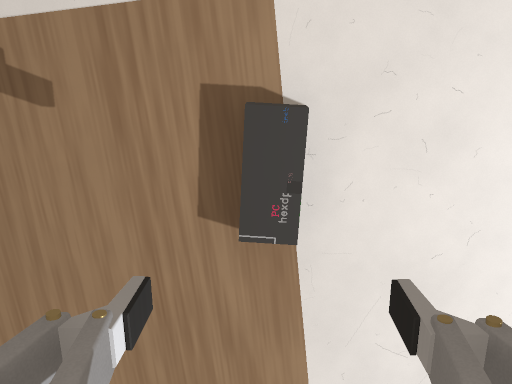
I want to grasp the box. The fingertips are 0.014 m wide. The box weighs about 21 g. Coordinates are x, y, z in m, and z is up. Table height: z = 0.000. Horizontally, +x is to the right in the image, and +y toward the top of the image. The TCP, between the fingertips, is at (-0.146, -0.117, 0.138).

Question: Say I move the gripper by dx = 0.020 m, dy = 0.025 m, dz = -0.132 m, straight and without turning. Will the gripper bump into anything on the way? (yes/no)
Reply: no

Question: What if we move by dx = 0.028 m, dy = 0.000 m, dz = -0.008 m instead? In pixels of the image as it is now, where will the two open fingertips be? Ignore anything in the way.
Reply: (223, 283) and (452, 286)

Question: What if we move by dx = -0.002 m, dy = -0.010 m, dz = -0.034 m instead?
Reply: (168, 275) and (364, 277)
